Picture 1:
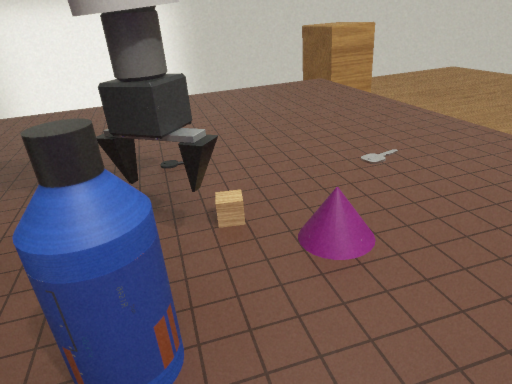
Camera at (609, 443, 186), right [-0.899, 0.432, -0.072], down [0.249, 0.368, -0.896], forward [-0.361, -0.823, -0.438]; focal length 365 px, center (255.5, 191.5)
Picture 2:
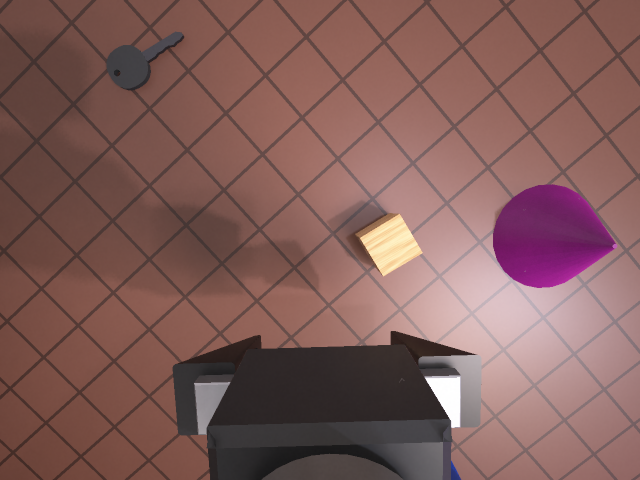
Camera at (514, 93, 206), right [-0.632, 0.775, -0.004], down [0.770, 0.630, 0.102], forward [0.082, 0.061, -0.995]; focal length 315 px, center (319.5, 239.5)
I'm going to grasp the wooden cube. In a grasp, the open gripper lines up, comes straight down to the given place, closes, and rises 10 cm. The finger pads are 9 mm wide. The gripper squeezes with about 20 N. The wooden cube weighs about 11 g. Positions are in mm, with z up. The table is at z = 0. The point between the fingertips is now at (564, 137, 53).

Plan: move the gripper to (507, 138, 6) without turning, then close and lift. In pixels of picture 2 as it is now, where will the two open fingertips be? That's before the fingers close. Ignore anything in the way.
(332, 246) and (434, 243)

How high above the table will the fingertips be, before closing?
6 mm

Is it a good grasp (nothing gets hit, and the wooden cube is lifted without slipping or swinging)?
Yes.

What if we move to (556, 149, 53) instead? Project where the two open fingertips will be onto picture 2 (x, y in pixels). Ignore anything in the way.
(288, 346) and (418, 342)

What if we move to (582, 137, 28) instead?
(251, 348) and (362, 344)

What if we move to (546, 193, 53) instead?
(369, 383) and (497, 380)

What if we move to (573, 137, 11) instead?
(265, 325) and (366, 322)

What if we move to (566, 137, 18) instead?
(270, 320) and (376, 317)

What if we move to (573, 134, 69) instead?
(236, 369) and (379, 365)

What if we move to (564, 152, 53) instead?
(284, 361) and (412, 357)
